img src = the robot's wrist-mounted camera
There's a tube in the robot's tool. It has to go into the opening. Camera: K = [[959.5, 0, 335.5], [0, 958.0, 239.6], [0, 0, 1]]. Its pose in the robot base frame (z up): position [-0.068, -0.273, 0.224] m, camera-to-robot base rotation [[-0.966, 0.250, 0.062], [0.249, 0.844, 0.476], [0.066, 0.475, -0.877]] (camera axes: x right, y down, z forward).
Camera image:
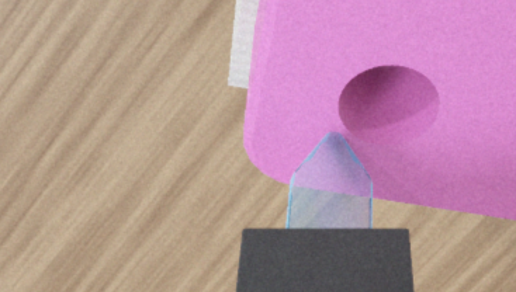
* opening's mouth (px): x=388, y=106
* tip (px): x=333, y=138
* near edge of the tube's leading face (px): x=333, y=131
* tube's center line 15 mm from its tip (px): x=329, y=223
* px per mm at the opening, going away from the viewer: 6.4
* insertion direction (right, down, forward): [0.00, -0.73, 0.69]
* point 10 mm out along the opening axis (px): x=392, y=161
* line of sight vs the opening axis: 39°
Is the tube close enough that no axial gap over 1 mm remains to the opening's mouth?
yes
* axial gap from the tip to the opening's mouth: 0.2 mm
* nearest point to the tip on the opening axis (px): x=388, y=107
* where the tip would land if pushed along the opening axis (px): x=333, y=137
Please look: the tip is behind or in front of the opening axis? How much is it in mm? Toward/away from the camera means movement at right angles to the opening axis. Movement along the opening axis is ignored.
behind, 4.7 mm
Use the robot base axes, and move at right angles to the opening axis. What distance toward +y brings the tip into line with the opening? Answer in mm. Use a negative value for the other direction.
-2.9
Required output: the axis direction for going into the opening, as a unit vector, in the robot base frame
[-0.14, -0.28, -0.95]
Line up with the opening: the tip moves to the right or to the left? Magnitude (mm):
right, 6.9 mm
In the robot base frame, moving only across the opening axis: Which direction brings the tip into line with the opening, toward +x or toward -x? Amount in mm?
-x, 7.6 mm
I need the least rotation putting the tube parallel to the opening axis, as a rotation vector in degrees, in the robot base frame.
[0, -2, 1]
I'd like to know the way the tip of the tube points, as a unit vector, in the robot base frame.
[-0.17, -0.28, -0.95]
